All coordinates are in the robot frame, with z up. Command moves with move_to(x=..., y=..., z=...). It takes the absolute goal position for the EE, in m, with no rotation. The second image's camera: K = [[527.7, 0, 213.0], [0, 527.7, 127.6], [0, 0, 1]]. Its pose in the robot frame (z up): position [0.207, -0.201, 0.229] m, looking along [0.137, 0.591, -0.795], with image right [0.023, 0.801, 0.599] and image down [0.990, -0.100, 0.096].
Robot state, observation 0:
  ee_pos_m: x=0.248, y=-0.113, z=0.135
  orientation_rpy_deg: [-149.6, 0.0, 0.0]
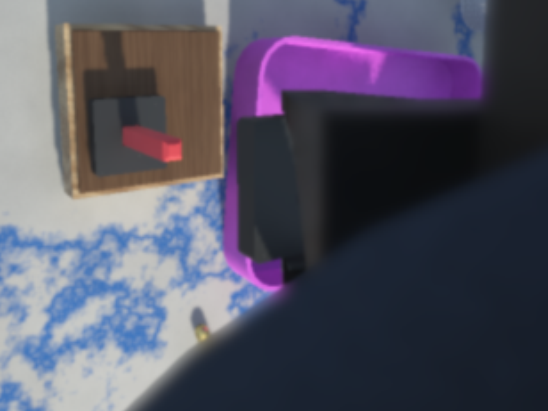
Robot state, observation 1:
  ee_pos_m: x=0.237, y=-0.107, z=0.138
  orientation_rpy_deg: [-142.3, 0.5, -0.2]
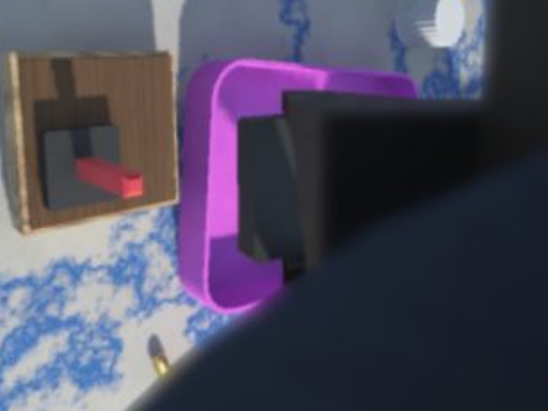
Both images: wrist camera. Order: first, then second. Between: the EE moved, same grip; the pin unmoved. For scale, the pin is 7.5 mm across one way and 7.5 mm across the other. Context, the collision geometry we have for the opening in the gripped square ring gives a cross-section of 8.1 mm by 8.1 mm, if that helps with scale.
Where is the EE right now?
x=0.237, y=-0.107, z=0.138
